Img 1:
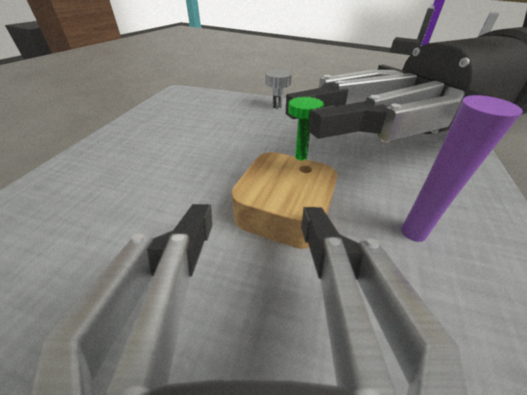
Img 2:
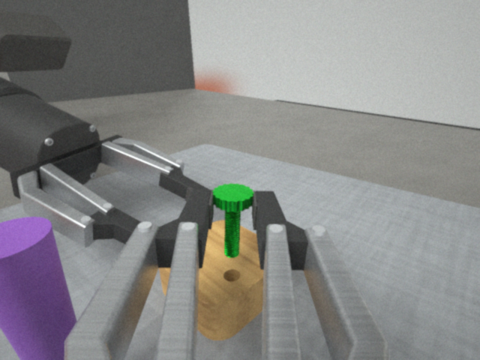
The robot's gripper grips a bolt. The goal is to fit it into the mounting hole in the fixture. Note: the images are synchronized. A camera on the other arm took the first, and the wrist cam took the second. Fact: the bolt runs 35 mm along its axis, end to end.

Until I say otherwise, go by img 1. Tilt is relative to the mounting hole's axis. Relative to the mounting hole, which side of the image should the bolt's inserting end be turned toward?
Left
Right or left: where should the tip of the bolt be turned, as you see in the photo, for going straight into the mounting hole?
left
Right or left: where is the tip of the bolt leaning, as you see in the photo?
right
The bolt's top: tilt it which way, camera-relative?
Toward the camera.
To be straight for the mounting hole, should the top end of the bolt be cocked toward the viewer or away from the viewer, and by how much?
Toward the viewer, 3°
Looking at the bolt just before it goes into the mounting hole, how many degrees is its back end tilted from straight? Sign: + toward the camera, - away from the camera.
-3°
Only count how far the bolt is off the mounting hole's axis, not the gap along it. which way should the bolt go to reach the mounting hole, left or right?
right
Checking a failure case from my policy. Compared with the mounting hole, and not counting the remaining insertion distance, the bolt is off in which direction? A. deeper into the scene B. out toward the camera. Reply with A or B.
B
